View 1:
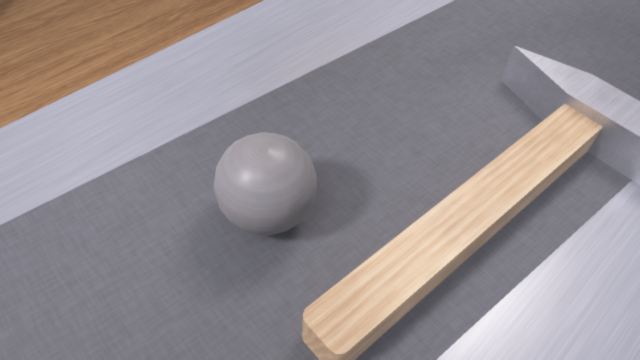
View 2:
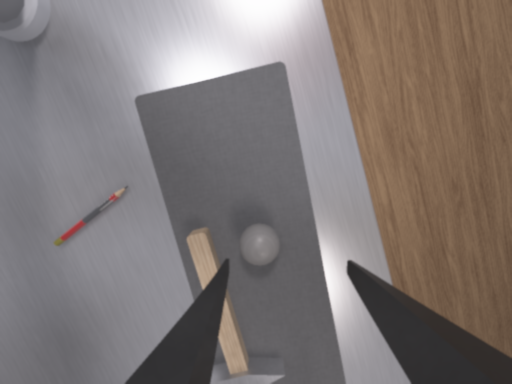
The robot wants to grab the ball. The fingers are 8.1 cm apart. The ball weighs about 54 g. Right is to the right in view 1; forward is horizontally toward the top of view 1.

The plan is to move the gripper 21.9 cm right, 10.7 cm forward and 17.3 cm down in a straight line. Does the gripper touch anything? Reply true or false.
true
